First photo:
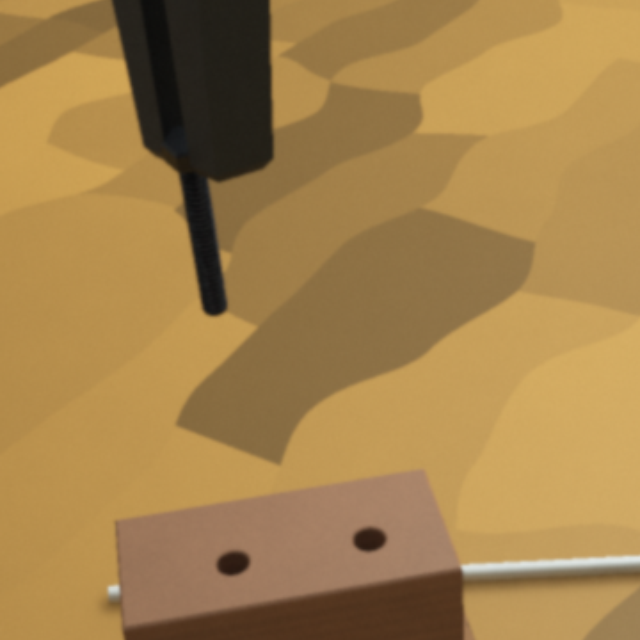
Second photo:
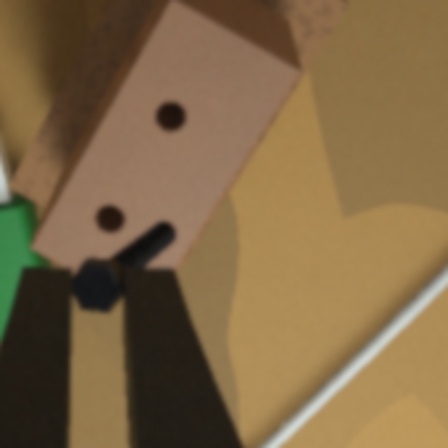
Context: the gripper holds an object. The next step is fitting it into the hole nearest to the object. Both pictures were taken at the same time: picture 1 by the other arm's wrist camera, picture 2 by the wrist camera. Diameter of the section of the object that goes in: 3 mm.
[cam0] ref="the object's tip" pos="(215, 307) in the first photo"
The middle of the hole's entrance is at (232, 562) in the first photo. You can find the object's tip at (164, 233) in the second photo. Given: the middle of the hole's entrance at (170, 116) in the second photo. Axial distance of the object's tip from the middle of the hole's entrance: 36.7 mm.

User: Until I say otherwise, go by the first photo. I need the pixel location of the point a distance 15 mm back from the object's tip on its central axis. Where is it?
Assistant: (199, 211)
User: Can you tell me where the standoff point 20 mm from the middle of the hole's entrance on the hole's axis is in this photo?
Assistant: (214, 439)
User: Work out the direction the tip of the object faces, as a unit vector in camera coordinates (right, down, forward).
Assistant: [0.05, 0.65, 0.76]
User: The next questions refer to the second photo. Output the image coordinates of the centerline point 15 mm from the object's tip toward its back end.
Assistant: (125, 264)
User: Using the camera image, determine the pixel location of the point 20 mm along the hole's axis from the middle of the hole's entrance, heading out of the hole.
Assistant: (163, 159)
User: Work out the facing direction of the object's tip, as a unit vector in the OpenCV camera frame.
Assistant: [0.33, -0.21, 0.92]
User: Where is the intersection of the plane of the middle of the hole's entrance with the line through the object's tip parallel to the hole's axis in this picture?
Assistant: (177, 138)
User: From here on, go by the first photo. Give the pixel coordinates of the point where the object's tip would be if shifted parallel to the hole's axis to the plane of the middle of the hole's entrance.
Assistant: (248, 546)
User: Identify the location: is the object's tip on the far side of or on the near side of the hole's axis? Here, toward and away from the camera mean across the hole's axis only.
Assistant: far side
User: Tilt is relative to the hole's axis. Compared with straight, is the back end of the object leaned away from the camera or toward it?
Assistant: Toward the camera
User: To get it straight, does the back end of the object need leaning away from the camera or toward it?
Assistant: Away from the camera
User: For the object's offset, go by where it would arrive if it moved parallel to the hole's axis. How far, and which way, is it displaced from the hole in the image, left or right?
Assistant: 2 mm right
